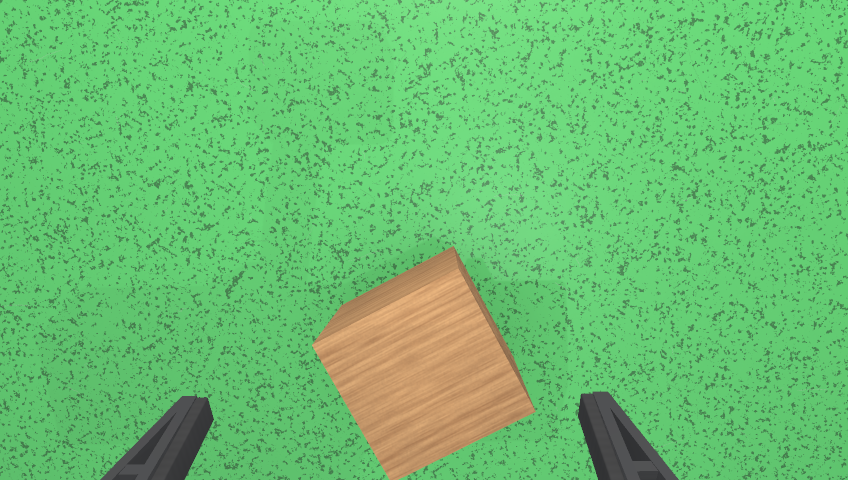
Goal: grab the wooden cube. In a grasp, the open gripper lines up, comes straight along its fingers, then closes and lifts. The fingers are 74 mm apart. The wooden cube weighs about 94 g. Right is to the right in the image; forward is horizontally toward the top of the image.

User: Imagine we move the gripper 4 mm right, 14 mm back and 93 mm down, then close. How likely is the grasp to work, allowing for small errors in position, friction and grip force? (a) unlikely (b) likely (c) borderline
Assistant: b
